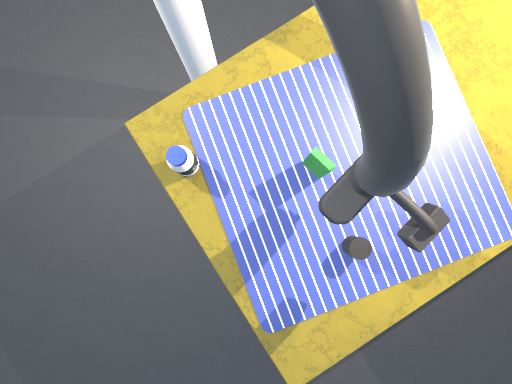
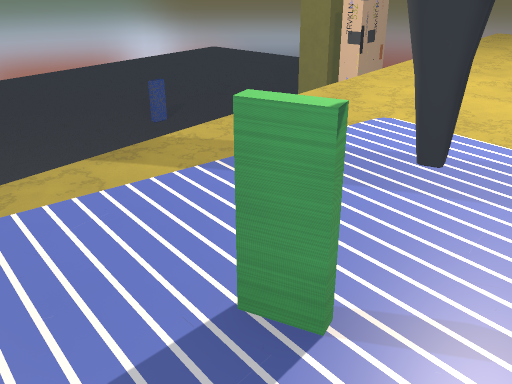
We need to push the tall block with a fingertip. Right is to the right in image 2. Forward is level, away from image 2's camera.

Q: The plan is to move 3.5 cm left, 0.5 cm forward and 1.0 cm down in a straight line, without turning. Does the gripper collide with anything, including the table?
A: Yes
